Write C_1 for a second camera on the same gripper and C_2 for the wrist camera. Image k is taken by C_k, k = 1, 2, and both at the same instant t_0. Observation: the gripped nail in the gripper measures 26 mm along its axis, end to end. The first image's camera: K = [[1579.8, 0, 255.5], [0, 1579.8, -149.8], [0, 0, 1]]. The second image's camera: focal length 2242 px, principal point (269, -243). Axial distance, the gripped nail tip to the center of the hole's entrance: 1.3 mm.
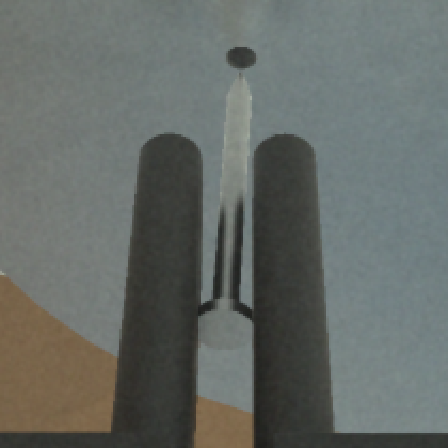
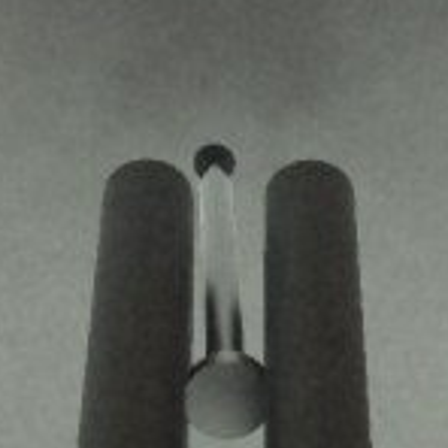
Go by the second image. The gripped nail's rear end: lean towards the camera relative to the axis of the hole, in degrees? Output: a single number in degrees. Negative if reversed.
-1
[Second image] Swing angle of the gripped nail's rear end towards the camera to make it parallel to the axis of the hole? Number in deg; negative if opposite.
1
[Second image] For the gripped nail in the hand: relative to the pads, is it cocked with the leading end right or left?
left
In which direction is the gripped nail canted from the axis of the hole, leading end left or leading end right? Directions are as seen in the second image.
left
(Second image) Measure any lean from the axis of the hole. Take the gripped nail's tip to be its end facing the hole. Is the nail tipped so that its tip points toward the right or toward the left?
Its tip points toward the left.
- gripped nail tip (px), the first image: (241, 72)
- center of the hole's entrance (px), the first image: (241, 57)
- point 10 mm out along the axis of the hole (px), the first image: (239, 146)
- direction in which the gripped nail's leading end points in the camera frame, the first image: [0.04, -0.56, 0.82]
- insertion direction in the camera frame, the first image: [0.00, -0.58, 0.81]
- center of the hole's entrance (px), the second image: (214, 163)
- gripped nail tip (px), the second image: (214, 165)
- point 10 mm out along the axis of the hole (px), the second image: (212, 237)
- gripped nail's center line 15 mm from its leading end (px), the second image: (221, 288)
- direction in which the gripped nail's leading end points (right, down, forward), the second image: [-0.05, -0.26, 0.96]
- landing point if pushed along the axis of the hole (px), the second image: (214, 156)
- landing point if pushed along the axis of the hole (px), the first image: (241, 61)
